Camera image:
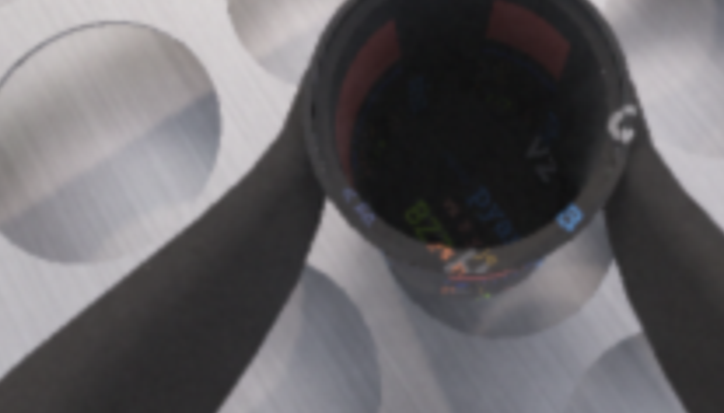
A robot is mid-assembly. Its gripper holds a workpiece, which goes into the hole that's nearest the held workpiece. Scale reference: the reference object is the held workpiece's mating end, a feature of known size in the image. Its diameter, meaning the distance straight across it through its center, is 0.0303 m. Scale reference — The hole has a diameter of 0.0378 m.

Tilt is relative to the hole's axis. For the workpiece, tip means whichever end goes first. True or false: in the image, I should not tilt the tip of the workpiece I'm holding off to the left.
False
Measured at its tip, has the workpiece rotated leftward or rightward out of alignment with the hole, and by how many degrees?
Rightward, 2°
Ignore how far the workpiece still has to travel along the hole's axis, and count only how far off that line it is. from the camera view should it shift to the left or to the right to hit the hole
to the right
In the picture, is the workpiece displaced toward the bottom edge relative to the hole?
No
